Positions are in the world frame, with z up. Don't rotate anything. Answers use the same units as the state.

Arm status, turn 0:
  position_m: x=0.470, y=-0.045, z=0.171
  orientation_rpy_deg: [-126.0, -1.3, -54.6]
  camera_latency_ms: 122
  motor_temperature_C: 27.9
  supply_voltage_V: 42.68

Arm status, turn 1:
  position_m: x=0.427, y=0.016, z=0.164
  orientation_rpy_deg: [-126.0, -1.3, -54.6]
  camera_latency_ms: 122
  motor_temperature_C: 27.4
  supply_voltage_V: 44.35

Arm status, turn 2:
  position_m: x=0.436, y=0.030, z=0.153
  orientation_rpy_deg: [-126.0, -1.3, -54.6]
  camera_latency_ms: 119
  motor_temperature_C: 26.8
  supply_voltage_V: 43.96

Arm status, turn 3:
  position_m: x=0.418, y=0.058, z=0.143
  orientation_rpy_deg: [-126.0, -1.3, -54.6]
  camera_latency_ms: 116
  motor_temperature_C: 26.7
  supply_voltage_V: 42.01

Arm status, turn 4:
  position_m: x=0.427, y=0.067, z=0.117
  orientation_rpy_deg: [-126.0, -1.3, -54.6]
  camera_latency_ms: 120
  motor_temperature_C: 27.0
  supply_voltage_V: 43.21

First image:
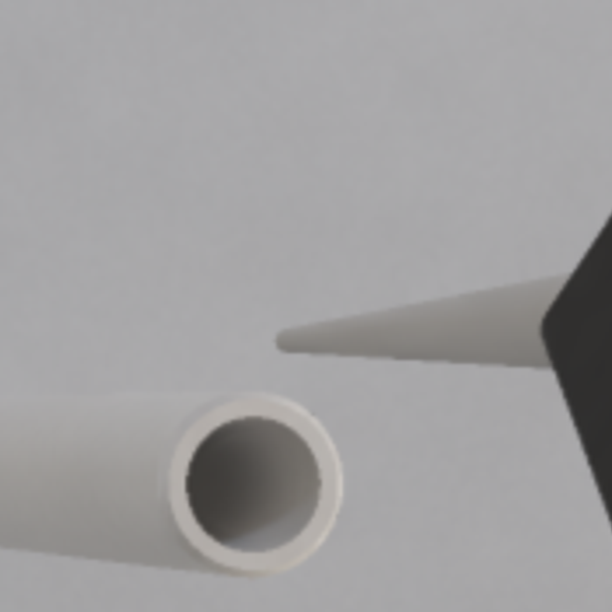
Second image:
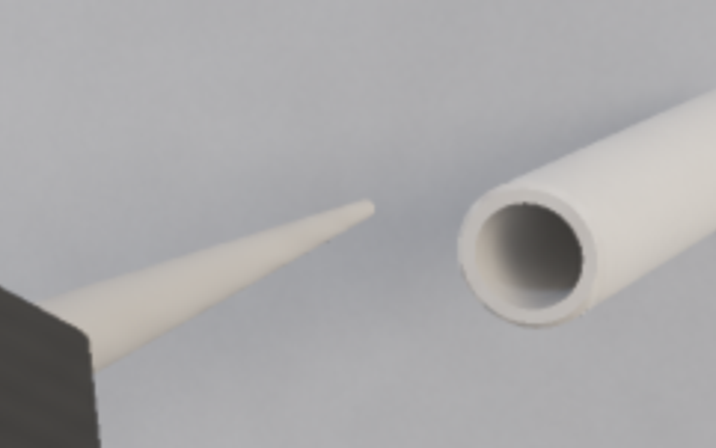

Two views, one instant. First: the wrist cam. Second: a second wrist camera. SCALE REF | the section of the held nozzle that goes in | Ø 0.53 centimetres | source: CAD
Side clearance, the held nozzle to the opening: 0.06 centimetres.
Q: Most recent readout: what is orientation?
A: [-126.0, -1.3, -54.6]
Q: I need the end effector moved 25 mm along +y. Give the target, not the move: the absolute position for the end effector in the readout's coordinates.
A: x=0.427, y=0.092, z=0.117
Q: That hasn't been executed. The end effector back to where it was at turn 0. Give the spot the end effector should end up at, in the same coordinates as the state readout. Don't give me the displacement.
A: x=0.470, y=-0.045, z=0.171
